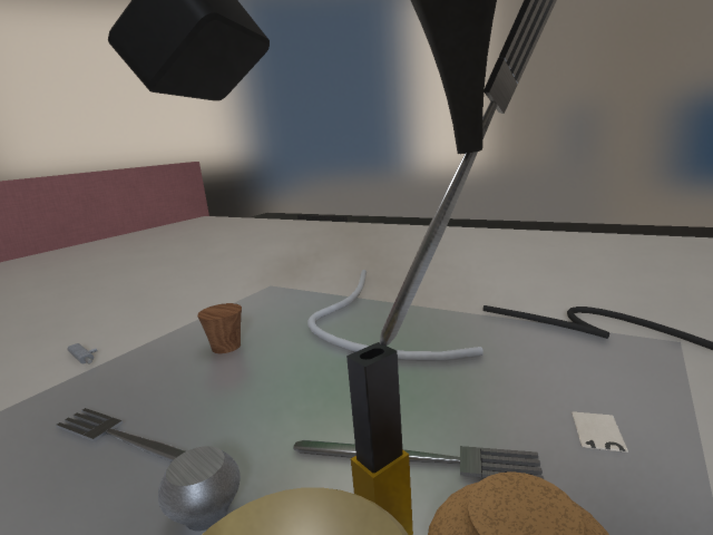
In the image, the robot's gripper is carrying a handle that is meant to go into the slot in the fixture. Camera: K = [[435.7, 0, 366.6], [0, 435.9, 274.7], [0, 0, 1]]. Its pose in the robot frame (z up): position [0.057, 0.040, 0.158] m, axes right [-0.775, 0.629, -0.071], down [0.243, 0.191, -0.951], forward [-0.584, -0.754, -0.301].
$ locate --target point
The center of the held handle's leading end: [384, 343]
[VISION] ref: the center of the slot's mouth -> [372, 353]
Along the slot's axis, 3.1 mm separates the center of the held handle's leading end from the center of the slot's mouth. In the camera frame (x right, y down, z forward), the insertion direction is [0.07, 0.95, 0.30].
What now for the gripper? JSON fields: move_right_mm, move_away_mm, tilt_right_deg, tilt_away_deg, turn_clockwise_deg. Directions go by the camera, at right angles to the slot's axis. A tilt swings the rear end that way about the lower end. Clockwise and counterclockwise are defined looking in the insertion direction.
{"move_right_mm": -4.7, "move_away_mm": -1.0, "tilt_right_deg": -27, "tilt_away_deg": -5, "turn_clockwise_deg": 17}
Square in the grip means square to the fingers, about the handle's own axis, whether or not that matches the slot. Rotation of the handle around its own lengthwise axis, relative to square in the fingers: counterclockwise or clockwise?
clockwise
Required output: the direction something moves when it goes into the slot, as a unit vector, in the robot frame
[0.00, 0.00, -1.00]
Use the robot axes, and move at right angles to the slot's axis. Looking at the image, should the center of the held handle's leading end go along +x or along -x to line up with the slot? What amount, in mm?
4.3 mm +x
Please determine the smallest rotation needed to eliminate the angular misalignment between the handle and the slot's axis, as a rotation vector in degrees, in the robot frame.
[13, 24, 0]
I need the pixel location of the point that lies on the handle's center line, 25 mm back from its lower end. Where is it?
[413, 280]
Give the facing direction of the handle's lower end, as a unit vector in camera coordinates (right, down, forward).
[-0.39, 0.90, 0.20]
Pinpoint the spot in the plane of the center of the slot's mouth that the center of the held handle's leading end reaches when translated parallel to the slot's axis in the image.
[384, 351]
